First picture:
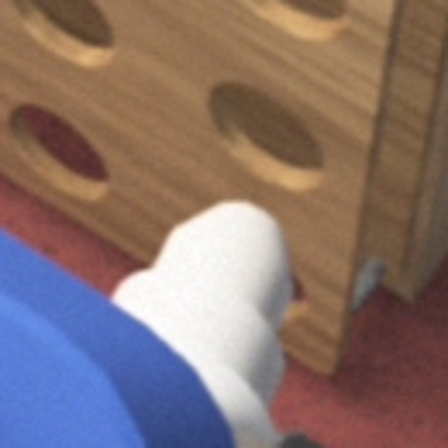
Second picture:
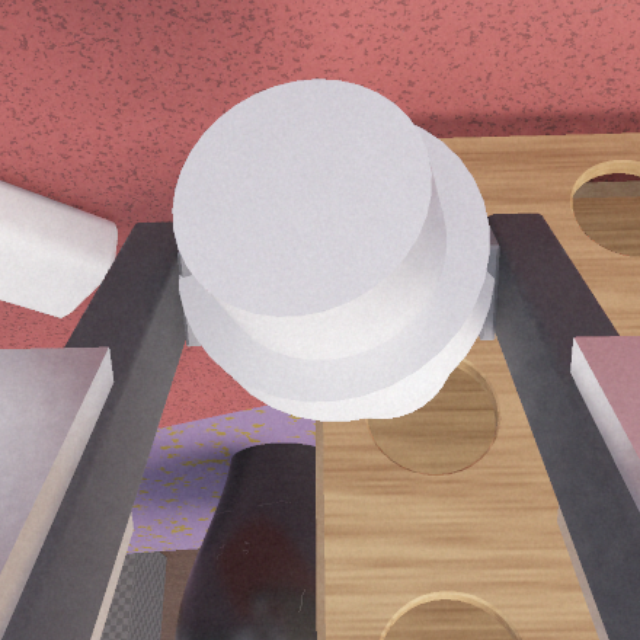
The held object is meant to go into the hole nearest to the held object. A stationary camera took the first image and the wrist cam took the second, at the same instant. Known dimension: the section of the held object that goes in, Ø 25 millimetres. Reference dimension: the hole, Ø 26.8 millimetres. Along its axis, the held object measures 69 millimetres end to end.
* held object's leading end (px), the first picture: (247, 232)
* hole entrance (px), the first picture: (264, 135)
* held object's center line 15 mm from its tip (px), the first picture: (219, 290)
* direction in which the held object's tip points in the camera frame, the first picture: [0.39, -0.54, 0.74]
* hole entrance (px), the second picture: (432, 410)
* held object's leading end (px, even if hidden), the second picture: (392, 366)
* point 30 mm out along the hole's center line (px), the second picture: (445, 342)
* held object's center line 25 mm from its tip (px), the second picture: (367, 319)
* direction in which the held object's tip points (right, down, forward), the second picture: [0.23, 0.39, 0.89]
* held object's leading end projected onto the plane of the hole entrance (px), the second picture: (388, 408)
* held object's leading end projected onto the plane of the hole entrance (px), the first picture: (302, 160)
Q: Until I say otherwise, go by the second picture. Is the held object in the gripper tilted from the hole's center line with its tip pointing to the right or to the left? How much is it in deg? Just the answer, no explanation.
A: 10.3° right
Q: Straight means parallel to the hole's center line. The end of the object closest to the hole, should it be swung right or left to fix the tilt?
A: It should be swung left.
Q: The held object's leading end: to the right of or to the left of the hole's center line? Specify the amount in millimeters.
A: 9 mm left
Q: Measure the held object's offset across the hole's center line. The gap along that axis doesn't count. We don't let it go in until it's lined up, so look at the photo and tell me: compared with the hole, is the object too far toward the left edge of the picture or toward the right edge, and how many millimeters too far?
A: Toward the left edge, 9 mm
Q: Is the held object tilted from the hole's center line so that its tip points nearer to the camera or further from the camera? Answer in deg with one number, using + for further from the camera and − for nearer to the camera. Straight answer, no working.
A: 9.8
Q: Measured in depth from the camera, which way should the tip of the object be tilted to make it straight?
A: Toward the camera
